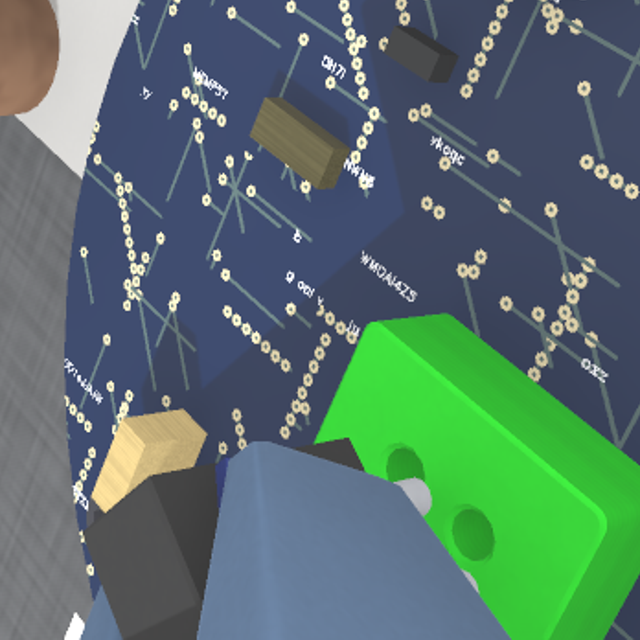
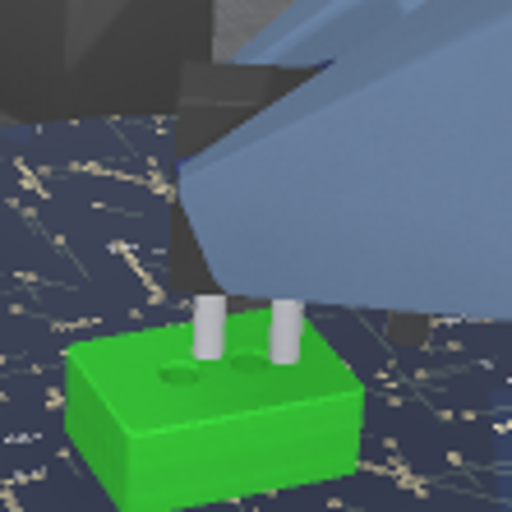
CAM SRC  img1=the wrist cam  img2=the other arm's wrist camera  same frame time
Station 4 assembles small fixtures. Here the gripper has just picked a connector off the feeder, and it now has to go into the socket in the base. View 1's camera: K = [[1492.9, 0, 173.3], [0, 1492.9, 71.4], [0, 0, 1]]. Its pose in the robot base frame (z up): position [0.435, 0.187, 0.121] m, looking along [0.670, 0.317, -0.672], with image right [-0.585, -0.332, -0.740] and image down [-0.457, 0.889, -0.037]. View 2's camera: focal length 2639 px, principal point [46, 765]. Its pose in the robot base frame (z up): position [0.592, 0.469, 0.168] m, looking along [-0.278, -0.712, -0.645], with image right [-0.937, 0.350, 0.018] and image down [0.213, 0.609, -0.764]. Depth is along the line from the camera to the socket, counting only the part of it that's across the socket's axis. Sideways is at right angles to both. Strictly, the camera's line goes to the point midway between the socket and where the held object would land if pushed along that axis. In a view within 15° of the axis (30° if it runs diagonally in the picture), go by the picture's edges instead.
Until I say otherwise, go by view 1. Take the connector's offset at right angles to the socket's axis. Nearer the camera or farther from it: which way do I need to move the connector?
Farther from it.
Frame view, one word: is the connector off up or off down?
down
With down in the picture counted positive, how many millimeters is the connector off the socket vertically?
3.0 mm
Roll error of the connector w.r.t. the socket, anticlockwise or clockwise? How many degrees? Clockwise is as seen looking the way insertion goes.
clockwise, 25 degrees
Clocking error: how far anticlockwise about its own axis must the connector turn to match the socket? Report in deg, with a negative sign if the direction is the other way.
25
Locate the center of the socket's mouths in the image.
[434, 503]
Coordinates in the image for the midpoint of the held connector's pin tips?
[439, 542]
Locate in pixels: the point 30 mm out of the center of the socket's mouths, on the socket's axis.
[166, 571]
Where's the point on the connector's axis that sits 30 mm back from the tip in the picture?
[165, 619]
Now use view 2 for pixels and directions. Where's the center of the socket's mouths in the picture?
[215, 366]
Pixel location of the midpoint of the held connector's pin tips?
[245, 354]
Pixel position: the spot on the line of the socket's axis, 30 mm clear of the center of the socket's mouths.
[233, 103]
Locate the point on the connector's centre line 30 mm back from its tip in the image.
[265, 90]
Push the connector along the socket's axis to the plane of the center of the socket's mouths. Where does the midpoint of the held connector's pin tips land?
[244, 368]
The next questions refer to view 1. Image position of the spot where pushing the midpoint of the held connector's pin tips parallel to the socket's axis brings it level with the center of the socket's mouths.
[451, 539]
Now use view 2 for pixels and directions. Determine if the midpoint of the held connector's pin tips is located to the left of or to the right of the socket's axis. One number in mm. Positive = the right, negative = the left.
3.1
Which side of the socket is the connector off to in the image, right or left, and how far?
Right, 3.1 mm
